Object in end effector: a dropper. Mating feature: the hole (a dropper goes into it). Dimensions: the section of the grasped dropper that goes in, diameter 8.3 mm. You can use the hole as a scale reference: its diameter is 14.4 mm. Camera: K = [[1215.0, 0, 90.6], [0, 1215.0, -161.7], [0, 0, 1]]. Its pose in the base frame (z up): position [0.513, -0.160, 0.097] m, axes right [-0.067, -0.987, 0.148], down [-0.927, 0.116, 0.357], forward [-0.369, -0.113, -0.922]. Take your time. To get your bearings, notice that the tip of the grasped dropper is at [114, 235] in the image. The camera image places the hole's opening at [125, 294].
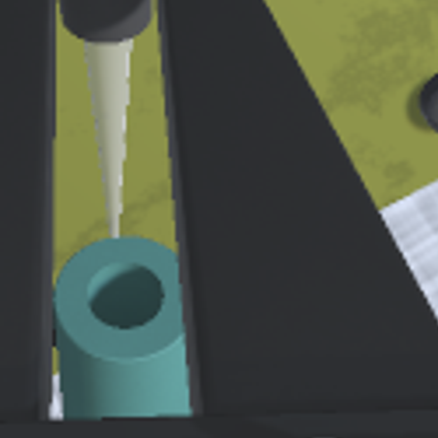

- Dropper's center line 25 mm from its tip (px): [110, 141]
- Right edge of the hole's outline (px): [163, 293]
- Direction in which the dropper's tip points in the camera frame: [0.03, 0.83, 0.56]
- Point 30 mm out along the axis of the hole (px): [122, 186]
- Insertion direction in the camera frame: [0.03, 0.83, 0.56]
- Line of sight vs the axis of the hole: 35.5 deg
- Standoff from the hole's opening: 0.011 m
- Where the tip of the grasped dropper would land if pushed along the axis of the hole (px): [115, 273]
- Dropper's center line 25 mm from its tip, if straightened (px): [110, 141]

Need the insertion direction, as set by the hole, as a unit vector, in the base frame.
[-0.98, 0.00, -0.21]

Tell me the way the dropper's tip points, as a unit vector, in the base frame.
[-0.98, 0.00, -0.21]

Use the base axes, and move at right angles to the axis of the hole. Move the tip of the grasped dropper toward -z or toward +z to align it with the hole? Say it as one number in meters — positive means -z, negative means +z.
-0.005

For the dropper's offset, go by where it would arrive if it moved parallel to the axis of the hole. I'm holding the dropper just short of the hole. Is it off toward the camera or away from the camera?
It's off away from the camera.

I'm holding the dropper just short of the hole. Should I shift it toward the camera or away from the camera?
I should shift it toward the camera.

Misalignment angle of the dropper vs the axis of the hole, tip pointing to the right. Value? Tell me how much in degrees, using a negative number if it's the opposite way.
-0.1

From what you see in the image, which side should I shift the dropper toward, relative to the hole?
The right

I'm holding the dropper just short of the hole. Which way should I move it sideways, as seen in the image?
Right.
